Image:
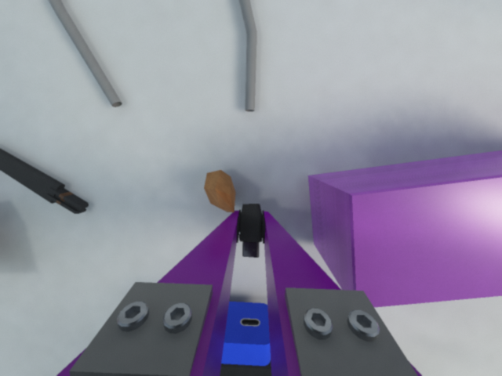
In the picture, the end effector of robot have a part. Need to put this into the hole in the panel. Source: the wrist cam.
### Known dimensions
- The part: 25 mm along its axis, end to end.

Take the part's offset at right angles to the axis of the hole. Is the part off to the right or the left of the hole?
It's off to the left.
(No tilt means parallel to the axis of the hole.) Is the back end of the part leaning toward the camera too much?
No
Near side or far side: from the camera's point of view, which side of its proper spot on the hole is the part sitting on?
Near side
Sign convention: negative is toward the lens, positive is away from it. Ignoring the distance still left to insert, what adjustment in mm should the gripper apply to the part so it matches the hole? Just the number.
1.1
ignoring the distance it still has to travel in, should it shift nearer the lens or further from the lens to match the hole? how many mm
further from the lens, 1.1 mm
